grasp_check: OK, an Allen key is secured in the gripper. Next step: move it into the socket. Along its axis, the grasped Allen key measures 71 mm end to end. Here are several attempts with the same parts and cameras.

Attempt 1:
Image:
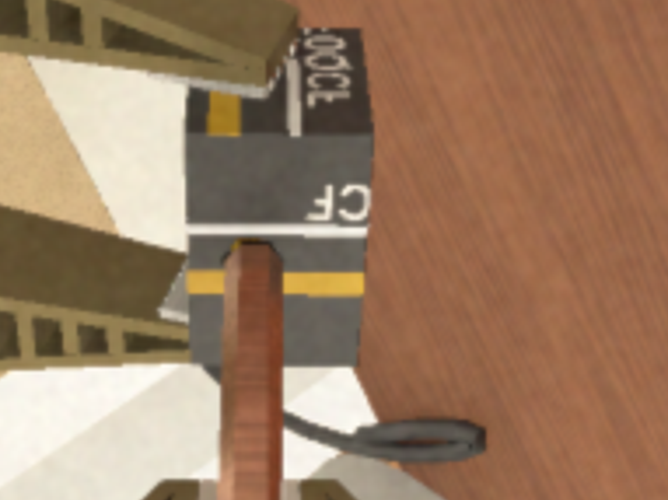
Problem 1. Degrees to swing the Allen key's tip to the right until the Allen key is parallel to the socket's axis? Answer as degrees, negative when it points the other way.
0
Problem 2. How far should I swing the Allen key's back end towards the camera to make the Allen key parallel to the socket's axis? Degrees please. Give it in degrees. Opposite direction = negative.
12
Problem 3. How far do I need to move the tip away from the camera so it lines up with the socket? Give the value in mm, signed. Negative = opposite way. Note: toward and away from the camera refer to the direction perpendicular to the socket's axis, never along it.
3.9
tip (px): (254,259)
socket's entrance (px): (253,261)

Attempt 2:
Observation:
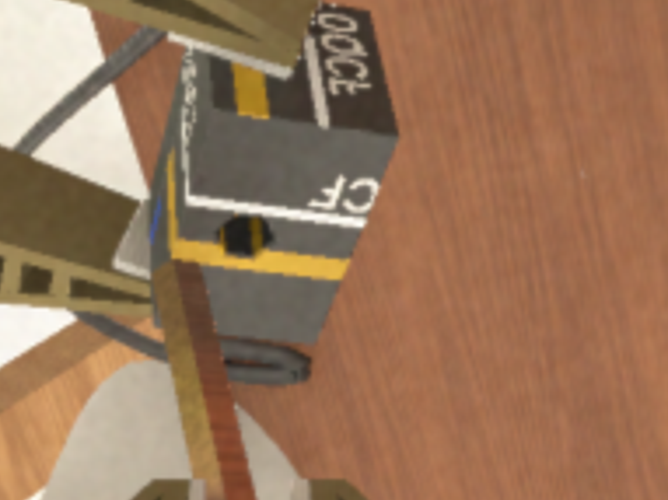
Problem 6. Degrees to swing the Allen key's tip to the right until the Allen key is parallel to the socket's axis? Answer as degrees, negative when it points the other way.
7
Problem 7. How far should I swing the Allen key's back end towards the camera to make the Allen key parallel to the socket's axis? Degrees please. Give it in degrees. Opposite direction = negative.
2
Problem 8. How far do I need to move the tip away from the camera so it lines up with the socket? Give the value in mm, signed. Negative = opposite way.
-2.1
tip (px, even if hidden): (177,274)
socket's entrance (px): (245,237)
